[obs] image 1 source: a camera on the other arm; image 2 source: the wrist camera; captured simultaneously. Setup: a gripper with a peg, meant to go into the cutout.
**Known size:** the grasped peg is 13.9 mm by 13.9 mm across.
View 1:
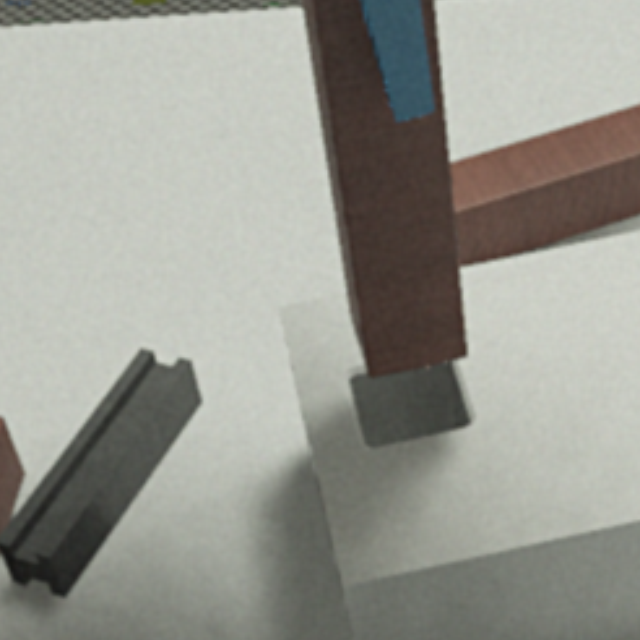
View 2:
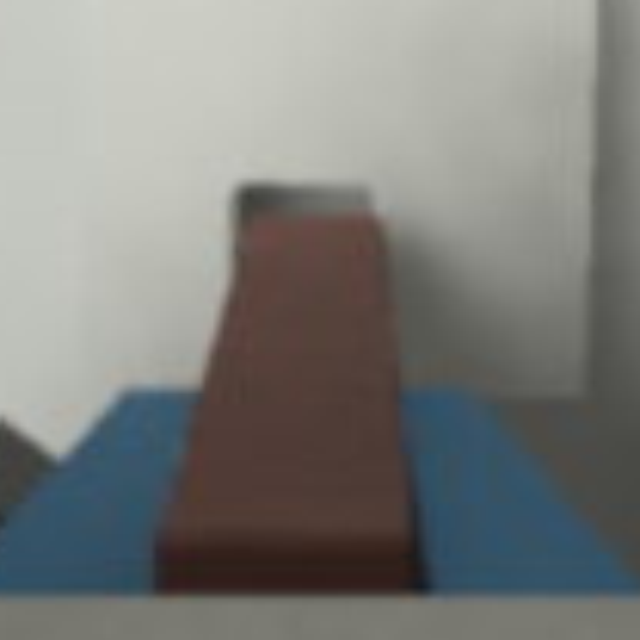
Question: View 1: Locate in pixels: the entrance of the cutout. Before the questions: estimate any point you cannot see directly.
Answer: (408,397)

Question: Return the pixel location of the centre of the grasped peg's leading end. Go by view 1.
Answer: (408,338)

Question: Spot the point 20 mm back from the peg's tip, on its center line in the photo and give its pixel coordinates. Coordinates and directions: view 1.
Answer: (394,220)

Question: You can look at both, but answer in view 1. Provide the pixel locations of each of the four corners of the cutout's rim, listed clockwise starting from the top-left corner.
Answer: (346,372), (449,350), (472,422), (365,446)

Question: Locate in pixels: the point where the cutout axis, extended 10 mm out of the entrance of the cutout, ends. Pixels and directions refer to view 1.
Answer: (400,345)

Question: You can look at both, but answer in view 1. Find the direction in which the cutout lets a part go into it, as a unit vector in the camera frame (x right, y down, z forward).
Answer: [0.08, 0.66, 0.75]

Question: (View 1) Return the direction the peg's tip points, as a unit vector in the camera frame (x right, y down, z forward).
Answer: [0.07, 0.69, 0.72]

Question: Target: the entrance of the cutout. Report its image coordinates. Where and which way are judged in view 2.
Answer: (303,258)

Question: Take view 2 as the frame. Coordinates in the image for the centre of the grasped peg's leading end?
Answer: (316,281)

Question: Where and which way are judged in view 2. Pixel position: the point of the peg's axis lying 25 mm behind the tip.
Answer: (309,365)

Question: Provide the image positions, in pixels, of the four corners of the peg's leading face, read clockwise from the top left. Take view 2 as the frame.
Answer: (254,218), (378,219), (378,343), (254,342)

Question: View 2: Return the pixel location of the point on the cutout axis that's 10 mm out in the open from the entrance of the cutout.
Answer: (304,285)

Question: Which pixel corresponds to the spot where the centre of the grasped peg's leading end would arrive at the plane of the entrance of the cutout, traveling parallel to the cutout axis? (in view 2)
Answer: (314,248)

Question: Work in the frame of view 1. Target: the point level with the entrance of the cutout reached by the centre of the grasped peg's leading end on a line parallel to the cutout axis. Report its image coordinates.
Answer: (417,401)

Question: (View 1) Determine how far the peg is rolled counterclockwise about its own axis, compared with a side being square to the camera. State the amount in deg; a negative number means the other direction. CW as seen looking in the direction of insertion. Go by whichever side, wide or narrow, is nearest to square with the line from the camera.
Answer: 8

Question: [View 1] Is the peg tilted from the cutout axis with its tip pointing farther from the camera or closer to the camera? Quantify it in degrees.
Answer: 2° closer
